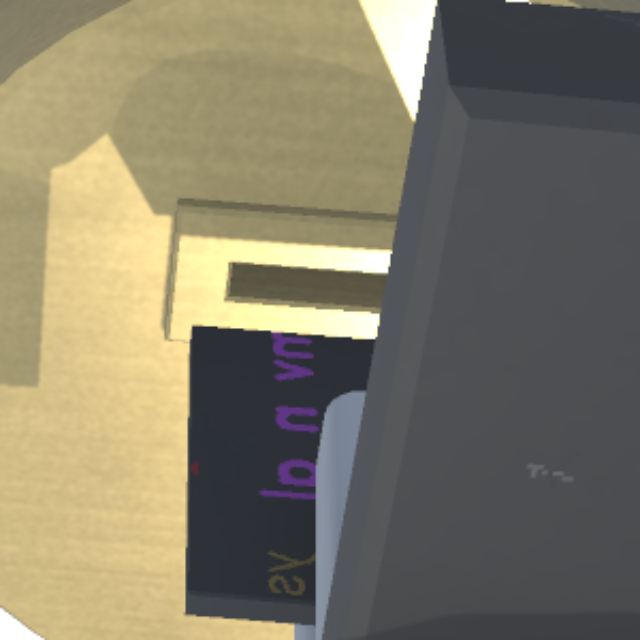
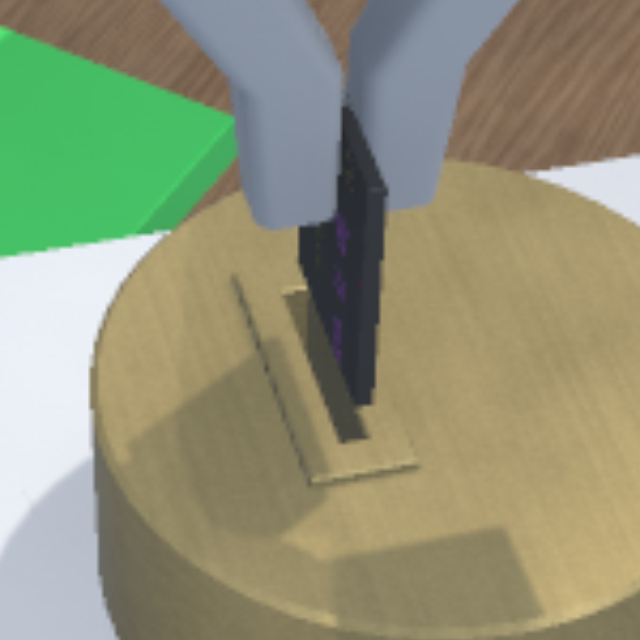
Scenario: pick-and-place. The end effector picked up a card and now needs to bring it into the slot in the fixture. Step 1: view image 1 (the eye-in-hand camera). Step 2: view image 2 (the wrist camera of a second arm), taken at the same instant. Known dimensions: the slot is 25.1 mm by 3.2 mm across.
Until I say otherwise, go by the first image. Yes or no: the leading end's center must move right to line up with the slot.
Yes

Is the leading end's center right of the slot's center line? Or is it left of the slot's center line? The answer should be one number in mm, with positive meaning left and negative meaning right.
3.6

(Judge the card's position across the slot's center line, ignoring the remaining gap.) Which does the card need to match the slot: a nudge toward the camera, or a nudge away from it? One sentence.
It needs a nudge away from the camera.

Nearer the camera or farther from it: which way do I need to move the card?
Farther from it.

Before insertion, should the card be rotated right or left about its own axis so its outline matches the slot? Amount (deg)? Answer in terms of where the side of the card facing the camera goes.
0 deg

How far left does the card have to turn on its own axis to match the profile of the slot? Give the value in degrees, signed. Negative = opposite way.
0

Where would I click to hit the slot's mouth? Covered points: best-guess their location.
(384, 293)

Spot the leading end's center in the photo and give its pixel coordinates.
(344, 346)

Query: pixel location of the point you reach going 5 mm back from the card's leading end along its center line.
(347, 383)

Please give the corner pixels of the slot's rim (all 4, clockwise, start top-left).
(232, 264), (542, 289), (534, 322), (228, 298)

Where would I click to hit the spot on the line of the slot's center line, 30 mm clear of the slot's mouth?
(415, 524)

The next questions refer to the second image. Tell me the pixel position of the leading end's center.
(334, 332)

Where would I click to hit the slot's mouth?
(324, 362)

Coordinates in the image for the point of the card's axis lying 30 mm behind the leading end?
(344, 128)

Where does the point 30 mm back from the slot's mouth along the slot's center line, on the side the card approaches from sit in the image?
(333, 166)

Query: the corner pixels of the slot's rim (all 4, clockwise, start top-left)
(282, 291), (308, 286), (367, 436), (340, 441)

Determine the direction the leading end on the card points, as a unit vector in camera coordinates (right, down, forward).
[-0.06, 0.65, 0.76]

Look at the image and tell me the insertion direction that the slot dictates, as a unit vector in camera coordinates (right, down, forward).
[-0.06, 0.65, 0.76]

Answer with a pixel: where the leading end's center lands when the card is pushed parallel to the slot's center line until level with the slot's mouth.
(331, 385)

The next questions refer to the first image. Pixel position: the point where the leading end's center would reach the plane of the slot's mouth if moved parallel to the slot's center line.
(338, 288)
